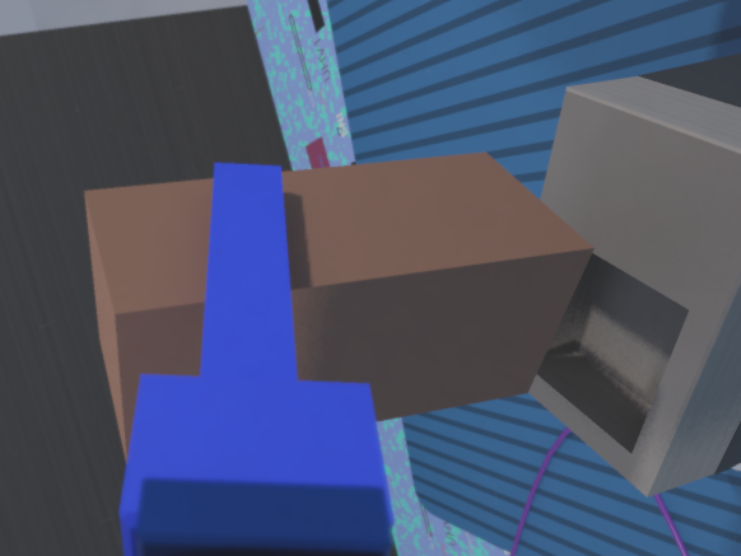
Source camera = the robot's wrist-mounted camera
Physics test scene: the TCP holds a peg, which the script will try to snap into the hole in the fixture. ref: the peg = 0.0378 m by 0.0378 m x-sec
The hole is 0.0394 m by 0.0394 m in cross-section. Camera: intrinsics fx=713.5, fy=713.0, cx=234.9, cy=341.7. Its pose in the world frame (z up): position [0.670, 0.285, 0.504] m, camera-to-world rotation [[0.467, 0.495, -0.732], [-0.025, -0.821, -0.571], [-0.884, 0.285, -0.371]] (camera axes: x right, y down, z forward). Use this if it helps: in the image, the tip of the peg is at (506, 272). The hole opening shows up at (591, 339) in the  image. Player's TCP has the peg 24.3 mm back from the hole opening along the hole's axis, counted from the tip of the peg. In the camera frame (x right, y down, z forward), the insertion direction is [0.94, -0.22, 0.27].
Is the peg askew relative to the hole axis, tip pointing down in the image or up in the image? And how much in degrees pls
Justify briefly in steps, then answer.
Tip at (506, 272)
50 mm back along its center line: (290, 302)
If it were straight, that would be at (296, 319)
The difference has a component of 18.0 px up in the image
At about 4.97 px/mm, that's 18.0 / 4.97 = 3.6 mm
Its tail end leans asin(3.6 / 50) = 4° that way, so its tip points down in the image
Answer: 4 degrees down
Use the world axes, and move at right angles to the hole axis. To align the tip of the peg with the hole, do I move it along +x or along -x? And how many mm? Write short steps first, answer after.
Move down in the image ≈ 19.4 mm, along [0.63, -0.77, 0.09]
Move farther from the camera ≈ 8.5 mm, along [-0.76, -0.64, -0.10]
x: 19.4 × 0.63 + 8.5 × -0.76 = 5.8 mm
Answer: 5.8 mm +x
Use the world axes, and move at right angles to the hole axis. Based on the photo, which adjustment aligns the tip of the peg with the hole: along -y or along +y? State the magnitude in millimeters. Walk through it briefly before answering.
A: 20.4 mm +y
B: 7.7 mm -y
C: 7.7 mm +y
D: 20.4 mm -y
Move down in the image ≈ 19.4 mm, along [0.63, -0.77, 0.09]
Move farther from the camera ≈ 8.5 mm, along [-0.76, -0.64, -0.10]
y: 19.4 × -0.77 + 8.5 × -0.64 = -20.4 mm
Answer: D
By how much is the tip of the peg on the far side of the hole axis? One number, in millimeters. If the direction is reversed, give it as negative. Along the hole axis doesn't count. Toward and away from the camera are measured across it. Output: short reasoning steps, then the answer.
Tip at (506, 272), hole at (591, 339)
Gap along the axis ≈ 24.3 mm
Pushed straight in, it lands at (596, 251)
Its miss has a component of 27.7 px closer to the camera
Scale that way ≈ 3.24 px/mm
Offset = 27.7 / 3.24 = 8.5 mm
Answer: -8.5
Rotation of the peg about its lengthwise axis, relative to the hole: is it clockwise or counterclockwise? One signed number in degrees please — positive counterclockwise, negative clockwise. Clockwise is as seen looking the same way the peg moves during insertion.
-8
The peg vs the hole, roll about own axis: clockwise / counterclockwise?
clockwise
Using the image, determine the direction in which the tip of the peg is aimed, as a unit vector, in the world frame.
[0.20, -0.04, -0.98]
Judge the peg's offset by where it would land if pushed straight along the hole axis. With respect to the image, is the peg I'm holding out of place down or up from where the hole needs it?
up
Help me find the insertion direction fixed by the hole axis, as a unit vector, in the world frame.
[0.14, 0.00, -0.99]
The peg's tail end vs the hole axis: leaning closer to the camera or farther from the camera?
farther
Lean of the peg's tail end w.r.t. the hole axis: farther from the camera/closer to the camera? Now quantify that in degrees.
2 degrees farther
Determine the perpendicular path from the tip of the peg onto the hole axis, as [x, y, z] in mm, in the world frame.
[5.8, -20.4, 0.8]
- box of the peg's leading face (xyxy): [443, 152, 594, 393]
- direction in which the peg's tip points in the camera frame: [0.96, -0.15, 0.24]
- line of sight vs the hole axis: 49 degrees
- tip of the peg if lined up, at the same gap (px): (505, 362)
